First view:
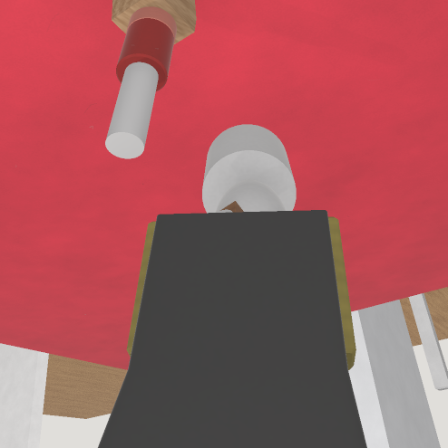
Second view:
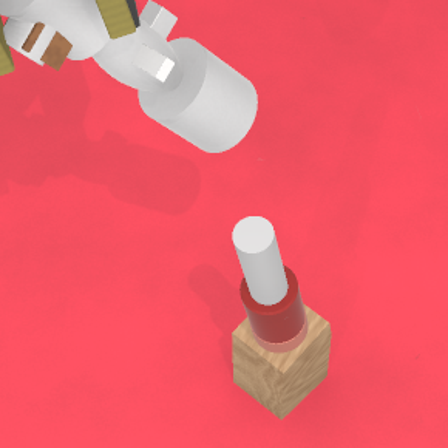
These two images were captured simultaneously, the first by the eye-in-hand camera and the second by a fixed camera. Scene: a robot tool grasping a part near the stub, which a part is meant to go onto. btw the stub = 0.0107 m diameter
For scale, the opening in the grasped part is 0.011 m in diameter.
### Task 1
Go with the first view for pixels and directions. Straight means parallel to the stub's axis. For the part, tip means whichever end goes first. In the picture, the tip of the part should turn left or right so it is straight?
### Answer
left
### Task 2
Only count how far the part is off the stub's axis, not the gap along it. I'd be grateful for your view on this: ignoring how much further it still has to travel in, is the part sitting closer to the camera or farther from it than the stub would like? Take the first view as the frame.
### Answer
closer
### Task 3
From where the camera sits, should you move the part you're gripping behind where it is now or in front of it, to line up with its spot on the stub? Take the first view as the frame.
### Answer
Behind
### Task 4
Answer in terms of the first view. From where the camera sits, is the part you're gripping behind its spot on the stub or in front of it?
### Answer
In front
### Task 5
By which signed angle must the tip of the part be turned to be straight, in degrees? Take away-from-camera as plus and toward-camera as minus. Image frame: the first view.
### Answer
-28.0°
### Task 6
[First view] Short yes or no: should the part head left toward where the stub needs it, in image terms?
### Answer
Yes
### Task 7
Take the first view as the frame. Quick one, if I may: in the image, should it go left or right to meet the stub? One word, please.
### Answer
left
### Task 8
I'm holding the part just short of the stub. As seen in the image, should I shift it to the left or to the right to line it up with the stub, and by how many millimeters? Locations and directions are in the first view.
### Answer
To the left, 33.1 mm
